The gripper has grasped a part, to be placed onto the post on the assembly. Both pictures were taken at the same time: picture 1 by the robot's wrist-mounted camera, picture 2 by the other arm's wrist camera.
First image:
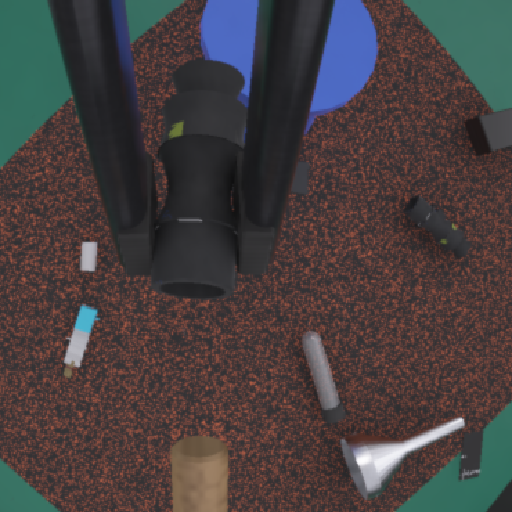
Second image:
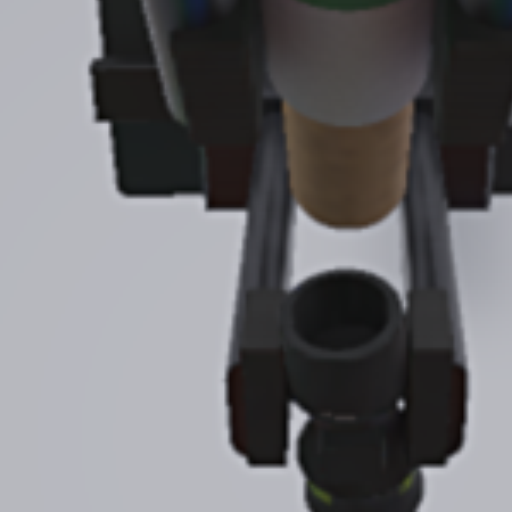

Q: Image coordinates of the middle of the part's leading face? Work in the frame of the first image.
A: [192, 290]
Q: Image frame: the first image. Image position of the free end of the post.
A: [199, 446]
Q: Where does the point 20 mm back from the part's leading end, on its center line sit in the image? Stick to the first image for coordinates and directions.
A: [199, 196]
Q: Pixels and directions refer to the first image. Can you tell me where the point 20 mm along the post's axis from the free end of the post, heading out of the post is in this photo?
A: [198, 353]
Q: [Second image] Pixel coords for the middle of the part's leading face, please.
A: [340, 312]
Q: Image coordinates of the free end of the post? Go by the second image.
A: [348, 182]
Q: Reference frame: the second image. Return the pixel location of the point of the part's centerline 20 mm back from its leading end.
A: [353, 406]
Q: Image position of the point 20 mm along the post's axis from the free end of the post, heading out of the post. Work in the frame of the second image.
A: [348, 258]
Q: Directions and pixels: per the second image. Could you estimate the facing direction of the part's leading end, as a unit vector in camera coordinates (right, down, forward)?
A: [-0.08, -0.59, -0.80]
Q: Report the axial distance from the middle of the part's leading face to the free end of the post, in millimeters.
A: 32.2
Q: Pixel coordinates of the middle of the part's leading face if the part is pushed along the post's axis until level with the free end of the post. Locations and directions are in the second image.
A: [338, 201]
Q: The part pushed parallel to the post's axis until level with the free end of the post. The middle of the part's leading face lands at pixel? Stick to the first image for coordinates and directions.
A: [194, 441]
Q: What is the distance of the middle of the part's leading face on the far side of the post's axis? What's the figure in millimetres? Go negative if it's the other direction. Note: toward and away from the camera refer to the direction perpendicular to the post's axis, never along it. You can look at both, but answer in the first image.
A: +2.2
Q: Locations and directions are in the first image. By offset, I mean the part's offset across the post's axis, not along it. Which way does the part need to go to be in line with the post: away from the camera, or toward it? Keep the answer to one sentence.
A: It needs to go toward the camera.
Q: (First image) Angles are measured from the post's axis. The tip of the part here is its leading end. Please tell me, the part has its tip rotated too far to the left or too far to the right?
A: Too far to the left.
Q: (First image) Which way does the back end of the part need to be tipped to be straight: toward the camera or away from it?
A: The back end needs to be tipped toward the camera.
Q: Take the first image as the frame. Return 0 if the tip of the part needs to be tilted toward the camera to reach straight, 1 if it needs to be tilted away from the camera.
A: 1
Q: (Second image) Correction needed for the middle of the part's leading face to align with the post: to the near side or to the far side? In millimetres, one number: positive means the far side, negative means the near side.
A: +2.2
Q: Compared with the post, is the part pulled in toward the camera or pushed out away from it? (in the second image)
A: Pulled in
